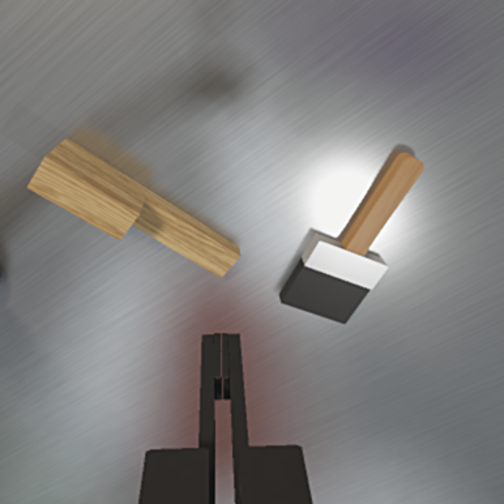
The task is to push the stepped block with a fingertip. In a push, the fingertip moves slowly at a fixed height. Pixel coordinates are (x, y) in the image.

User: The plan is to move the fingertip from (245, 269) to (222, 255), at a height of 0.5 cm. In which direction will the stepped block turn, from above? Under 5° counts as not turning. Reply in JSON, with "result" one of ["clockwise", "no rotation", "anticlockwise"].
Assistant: {"result": "no rotation"}
